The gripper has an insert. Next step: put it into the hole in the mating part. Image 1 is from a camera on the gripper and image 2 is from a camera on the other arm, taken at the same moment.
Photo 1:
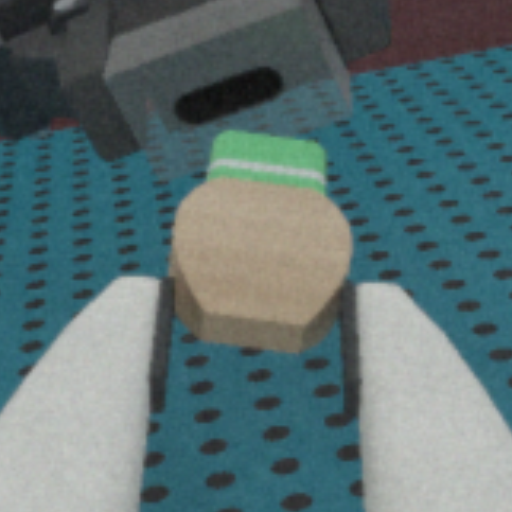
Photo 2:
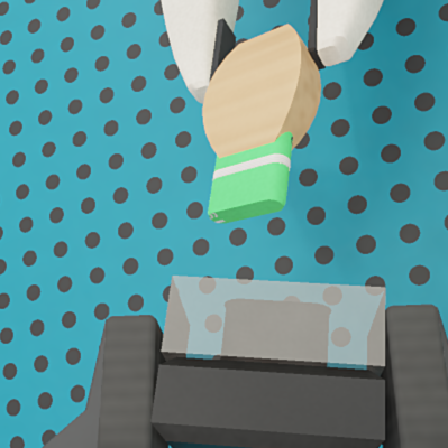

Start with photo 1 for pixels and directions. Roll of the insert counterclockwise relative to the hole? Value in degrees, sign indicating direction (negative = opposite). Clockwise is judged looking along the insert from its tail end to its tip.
-30
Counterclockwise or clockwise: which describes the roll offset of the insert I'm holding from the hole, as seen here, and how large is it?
Clockwise, 30°.
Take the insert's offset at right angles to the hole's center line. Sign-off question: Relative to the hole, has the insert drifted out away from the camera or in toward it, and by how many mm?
In toward the camera, 2.9 mm
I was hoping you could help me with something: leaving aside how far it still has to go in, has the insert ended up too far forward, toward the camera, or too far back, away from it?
forward
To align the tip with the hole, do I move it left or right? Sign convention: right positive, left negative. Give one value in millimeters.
-6.1
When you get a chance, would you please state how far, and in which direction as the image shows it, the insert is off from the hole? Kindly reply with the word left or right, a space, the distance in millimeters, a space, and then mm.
right 6.1 mm
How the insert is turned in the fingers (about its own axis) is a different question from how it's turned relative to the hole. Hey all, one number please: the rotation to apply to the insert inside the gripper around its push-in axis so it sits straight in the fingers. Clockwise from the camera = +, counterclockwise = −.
-6°
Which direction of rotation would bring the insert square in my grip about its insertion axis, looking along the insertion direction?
Counterclockwise
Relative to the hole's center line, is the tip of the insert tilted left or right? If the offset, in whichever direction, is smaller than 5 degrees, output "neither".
neither
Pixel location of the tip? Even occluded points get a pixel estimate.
(270, 148)
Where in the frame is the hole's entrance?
(228, 97)
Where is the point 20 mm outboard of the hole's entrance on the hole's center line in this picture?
(223, 174)
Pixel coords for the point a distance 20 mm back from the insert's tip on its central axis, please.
(261, 237)
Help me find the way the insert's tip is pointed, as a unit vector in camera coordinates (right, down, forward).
[0.07, -0.45, 0.89]
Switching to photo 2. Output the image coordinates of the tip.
(245, 212)
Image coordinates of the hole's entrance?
(277, 308)
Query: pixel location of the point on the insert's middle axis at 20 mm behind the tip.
(258, 116)
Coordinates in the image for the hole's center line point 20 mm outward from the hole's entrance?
(285, 202)
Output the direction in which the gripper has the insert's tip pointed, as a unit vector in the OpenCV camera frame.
[-0.12, 0.93, -0.34]
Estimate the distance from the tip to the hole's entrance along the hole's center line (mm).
17.7
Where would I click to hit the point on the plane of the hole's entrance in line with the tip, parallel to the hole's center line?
(235, 306)
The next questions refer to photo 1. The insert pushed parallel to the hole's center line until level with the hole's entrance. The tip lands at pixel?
(271, 81)
